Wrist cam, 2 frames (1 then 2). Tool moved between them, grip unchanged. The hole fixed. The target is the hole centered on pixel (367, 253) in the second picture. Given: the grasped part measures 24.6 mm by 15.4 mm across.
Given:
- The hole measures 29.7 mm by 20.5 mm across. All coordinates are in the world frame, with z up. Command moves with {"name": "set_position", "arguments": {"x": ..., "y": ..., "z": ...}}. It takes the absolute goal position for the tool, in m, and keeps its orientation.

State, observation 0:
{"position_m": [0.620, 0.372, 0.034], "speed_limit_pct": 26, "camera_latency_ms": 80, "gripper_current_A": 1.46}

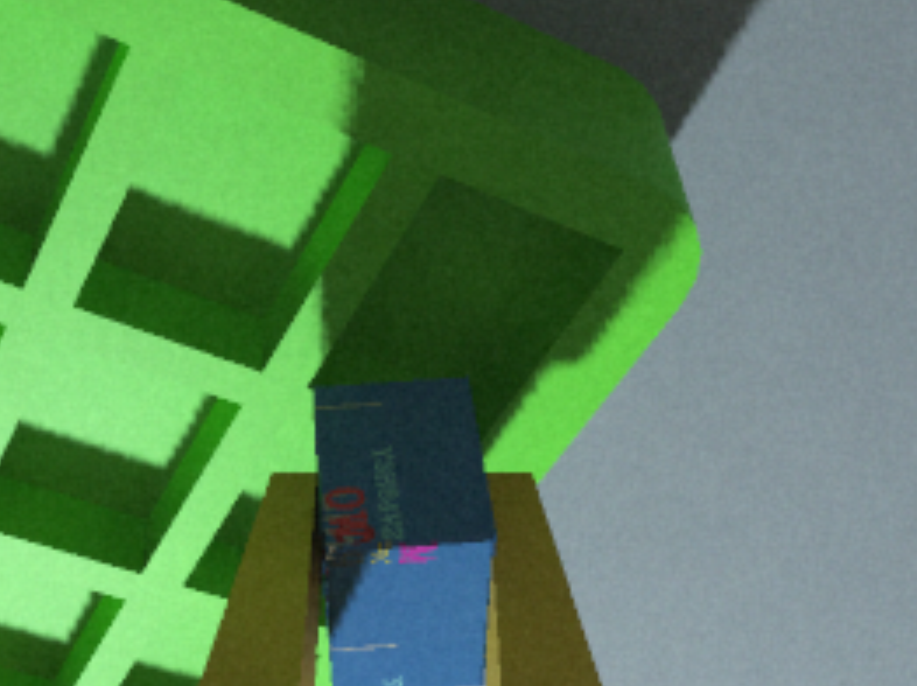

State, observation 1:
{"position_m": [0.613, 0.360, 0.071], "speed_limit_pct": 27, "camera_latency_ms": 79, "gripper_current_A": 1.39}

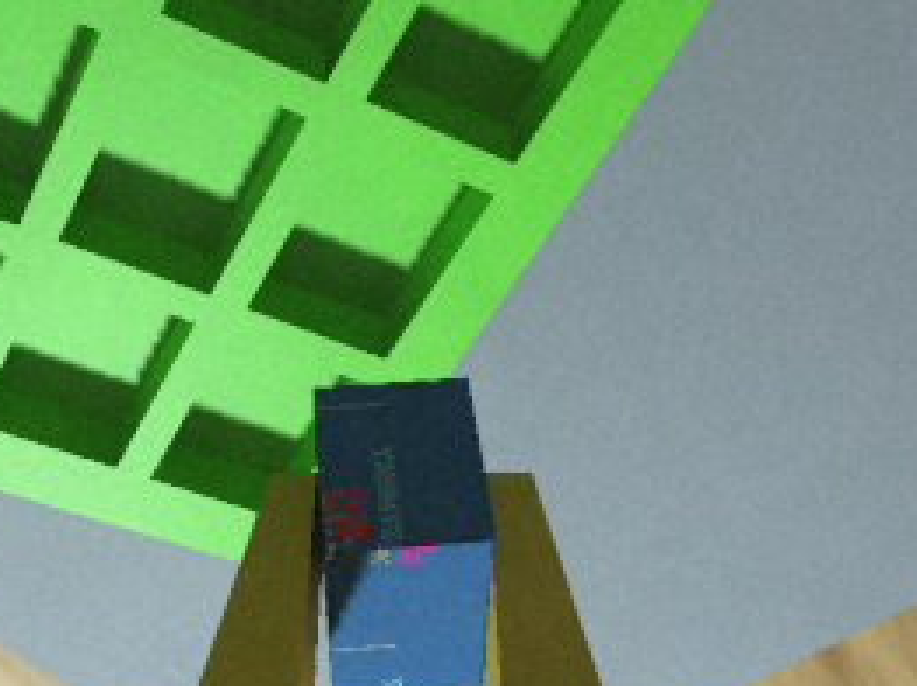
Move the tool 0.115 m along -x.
{"name": "set_position", "arguments": {"x": 0.498, "y": 0.360, "z": 0.071}}
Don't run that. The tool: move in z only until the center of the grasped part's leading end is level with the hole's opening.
{"name": "set_position", "arguments": {"x": 0.613, "y": 0.360, "z": 0.029}}
